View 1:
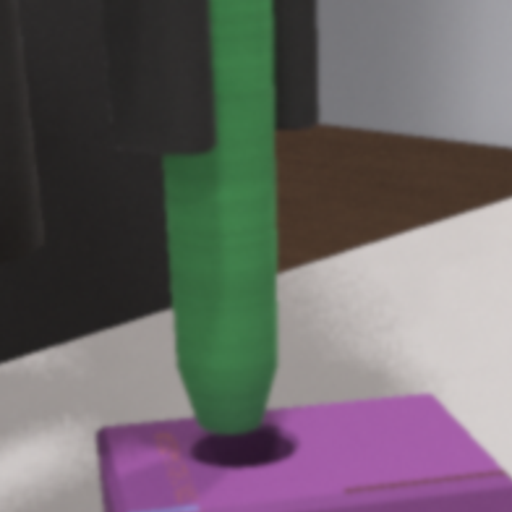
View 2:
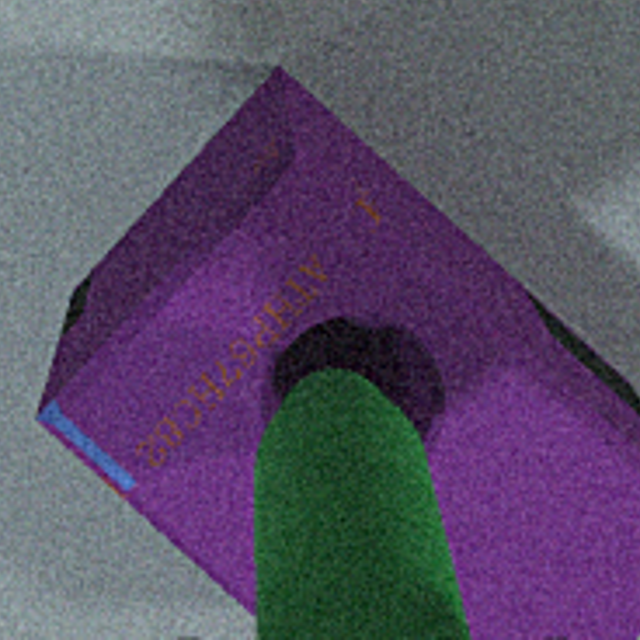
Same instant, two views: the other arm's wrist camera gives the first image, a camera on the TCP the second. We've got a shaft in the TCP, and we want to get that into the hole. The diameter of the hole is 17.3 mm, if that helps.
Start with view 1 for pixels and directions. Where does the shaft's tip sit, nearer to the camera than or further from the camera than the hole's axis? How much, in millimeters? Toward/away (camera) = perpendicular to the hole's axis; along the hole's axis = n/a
Nearer, 1.5 mm

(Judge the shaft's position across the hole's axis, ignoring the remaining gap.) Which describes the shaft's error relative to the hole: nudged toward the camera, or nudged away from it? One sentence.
It's nudged toward the camera.

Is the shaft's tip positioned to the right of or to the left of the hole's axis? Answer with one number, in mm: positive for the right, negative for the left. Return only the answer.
-1.7

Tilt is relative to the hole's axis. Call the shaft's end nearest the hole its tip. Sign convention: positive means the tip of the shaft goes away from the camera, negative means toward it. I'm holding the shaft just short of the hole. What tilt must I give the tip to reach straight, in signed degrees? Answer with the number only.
-2

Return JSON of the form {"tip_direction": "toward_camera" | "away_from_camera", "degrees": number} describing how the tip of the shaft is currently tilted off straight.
{"tip_direction": "away_from_camera", "degrees": 2}

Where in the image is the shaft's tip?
(229, 420)

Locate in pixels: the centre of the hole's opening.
(241, 444)

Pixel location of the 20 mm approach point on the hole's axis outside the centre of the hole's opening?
(236, 325)

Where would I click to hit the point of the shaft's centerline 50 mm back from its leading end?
(216, 89)

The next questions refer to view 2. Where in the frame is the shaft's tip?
(334, 421)

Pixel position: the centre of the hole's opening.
(352, 403)

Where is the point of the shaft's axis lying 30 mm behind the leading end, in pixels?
(358, 610)

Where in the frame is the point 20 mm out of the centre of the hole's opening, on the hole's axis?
(373, 505)

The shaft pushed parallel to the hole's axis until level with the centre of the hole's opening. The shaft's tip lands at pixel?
(330, 398)

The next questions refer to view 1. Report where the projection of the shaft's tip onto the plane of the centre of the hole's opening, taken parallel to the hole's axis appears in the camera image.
(231, 448)
